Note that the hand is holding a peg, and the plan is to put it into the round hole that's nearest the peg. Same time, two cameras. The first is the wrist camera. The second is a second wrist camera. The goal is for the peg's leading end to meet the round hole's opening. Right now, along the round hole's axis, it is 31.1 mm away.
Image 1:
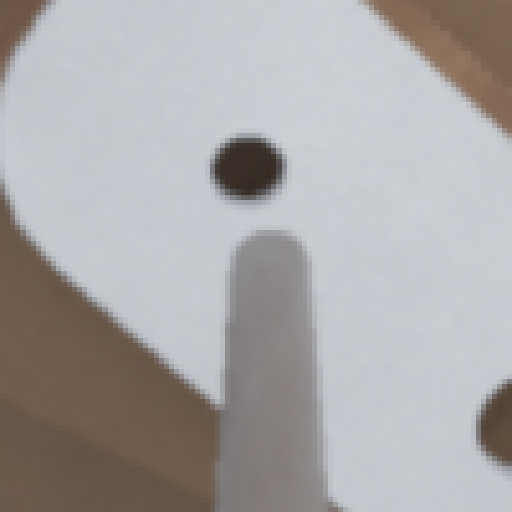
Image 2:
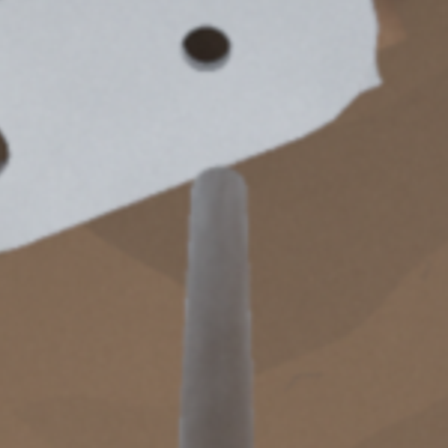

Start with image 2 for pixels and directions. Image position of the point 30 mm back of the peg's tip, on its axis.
(216, 379)
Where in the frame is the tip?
(219, 190)
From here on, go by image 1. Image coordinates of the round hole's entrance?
(248, 172)
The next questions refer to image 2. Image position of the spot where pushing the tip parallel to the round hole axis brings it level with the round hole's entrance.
(224, 60)
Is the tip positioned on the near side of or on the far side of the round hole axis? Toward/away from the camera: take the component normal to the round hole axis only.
far side
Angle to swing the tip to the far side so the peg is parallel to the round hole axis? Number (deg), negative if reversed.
-2
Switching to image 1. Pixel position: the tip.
(270, 267)
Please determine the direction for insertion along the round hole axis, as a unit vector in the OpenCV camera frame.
[0.02, -0.12, 0.99]
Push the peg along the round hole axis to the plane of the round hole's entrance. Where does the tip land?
(255, 141)
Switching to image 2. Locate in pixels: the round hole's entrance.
(206, 49)
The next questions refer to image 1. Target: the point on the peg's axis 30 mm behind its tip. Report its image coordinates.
(272, 459)
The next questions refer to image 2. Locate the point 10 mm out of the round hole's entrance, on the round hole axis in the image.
(203, 84)
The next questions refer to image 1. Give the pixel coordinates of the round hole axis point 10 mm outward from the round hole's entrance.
(251, 209)
